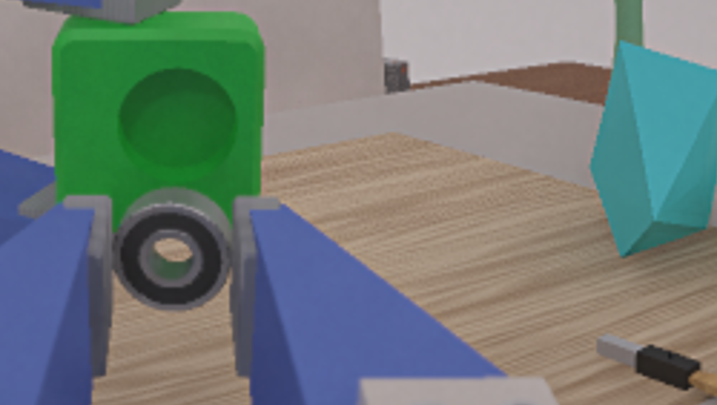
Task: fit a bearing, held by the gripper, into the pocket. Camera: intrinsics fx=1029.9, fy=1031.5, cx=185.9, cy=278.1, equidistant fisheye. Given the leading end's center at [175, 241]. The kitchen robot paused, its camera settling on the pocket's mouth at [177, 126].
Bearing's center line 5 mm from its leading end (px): [172, 253]
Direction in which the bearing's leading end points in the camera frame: [0.11, -0.44, 0.89]
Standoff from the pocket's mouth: 0.82 cm
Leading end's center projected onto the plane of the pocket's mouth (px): [175, 222]
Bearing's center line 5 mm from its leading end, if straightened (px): [175, 253]
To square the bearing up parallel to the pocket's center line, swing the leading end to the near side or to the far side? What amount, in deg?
0°
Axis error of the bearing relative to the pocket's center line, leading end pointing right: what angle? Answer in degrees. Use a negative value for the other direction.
7
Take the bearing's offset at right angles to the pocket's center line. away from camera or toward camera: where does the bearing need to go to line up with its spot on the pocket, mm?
toward camera, 17.9 mm
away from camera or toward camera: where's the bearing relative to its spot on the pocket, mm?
away from camera, 17.9 mm
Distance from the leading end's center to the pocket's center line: 1.79 cm
